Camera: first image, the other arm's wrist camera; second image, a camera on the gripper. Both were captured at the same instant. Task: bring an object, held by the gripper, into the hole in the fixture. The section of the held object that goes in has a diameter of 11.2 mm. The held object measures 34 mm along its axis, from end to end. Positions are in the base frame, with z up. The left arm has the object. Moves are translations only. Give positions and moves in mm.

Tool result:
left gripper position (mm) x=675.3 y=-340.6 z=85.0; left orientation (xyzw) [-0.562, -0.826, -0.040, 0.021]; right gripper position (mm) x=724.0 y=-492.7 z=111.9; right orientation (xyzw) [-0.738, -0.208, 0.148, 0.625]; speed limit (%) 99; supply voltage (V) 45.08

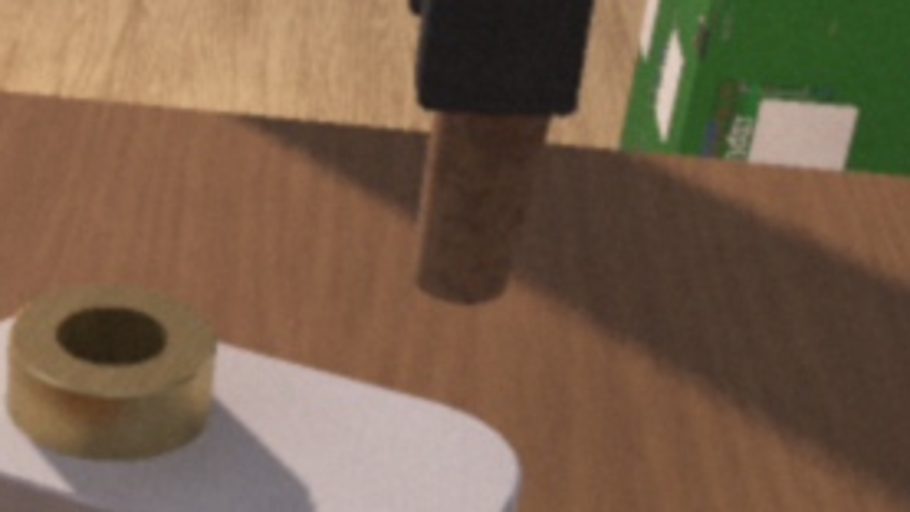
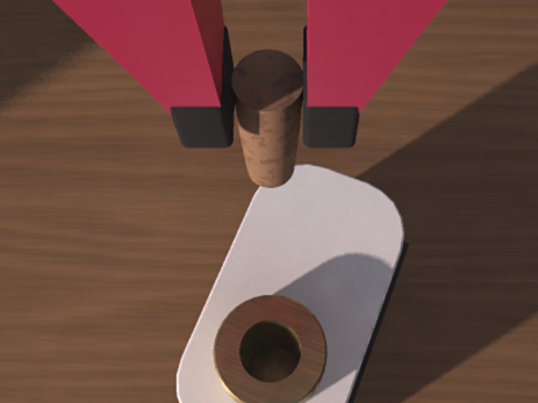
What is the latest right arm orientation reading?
[-0.738, -0.208, 0.148, 0.625]

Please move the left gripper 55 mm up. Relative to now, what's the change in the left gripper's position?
x=0.0 y=0.0 z=55.0
